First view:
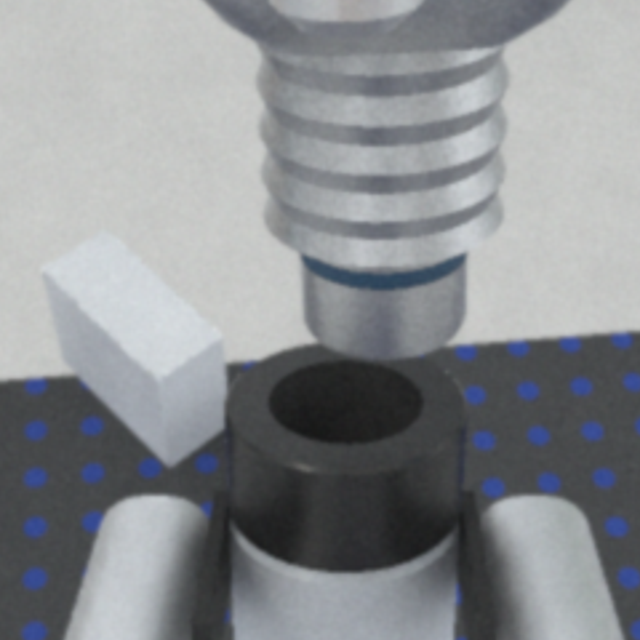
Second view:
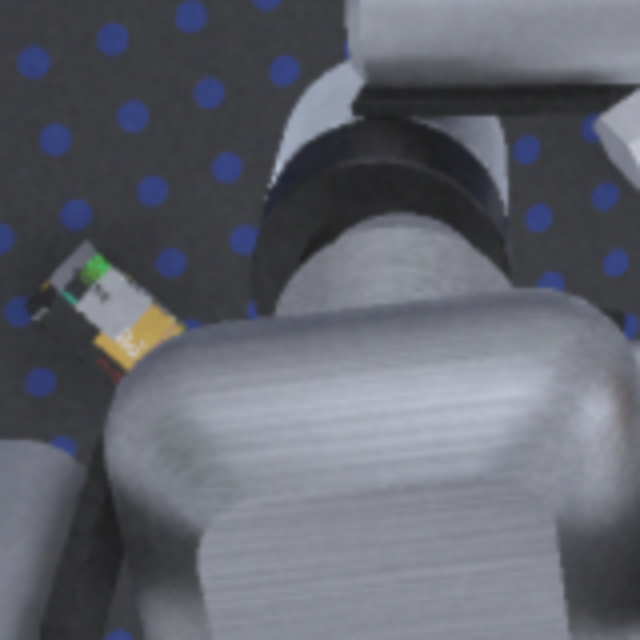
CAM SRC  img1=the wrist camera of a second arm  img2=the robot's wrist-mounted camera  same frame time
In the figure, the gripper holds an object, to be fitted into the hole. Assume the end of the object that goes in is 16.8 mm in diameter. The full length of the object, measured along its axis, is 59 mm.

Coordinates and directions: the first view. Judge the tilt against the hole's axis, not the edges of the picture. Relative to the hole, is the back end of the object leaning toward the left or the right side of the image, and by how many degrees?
Toward the left side, 2 degrees

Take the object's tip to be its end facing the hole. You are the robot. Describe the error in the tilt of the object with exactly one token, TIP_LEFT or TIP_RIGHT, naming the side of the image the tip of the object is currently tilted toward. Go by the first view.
TIP_RIGHT

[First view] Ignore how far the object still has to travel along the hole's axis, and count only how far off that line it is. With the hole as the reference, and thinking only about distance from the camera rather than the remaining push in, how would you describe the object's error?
Closer to the camera than the target

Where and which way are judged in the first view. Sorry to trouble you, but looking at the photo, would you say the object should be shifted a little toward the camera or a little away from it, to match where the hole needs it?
away

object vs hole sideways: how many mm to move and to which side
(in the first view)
3.9 mm, left

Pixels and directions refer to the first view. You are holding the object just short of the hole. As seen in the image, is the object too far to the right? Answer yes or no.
Yes

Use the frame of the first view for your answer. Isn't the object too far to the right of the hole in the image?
Yes
